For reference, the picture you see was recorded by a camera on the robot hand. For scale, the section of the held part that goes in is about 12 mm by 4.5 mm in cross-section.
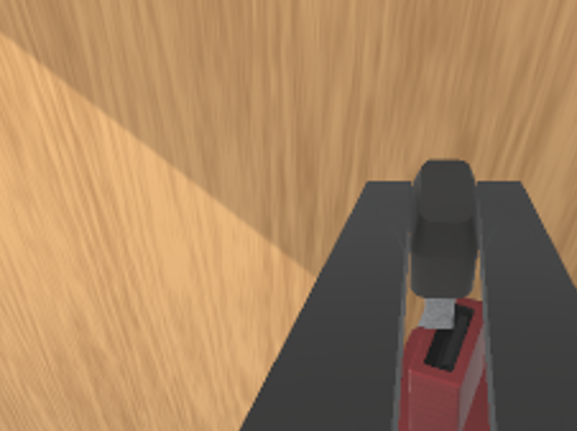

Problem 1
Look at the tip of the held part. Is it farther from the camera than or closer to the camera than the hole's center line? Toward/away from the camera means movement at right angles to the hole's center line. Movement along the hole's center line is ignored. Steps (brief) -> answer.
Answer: Tip at x=438, y=297, hole at x=449, y=335
Gap along the axis ≈ 3.3 mm
Pushed straight in, it lands at x=438, y=307
Its miss has a component of 27.9 px farther from the camera
Scale that way ≈ 5.26 px/mm
Offset = 27.9 / 5.26 = 5.3 mm
Answer: farther
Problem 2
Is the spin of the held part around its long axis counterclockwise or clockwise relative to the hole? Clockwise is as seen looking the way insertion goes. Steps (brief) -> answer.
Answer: Across its tip, its midline runs from x=425, y=297 to x=452, y=297
Matched to the hole, that would run from x=425, y=293 to x=451, y=301
So it's rolled about 18° counterclockwise
Answer: counterclockwise
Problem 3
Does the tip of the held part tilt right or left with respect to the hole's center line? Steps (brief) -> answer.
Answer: Tip at x=438, y=297
30 mm back along its center line: x=446, y=191
If it were straight, that would be at x=440, y=186
The difference has a component of 5.8 px right
At about 7.09 px/mm, that's 5.8 / 7.09 = 0.8 mm
Its back end leans asin(0.8 / 30) = 2° that way, so its tip points left
Answer: left
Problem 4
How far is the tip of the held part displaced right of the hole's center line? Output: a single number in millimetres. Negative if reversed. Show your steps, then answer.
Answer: Tip at x=438, y=297, hole at x=449, y=335
Gap along the axis ≈ 3.3 mm
Pushed straight in, it lands at x=438, y=307
Its miss has a component of 11.9 px left
Scale that way ≈ 6.03 px/mm
Offset = 11.9 / 6.03 = 2.0 mm
Answer: -2.0
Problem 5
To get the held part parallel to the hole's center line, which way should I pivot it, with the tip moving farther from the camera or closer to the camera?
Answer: closer
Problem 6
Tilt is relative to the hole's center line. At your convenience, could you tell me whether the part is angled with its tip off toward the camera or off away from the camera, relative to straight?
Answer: Away
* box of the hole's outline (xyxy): [422, 300, 475, 373]
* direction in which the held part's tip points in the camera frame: [-0.04, 0.59, 0.81]
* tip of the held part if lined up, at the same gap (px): x=450, y=325
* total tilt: 2 deg
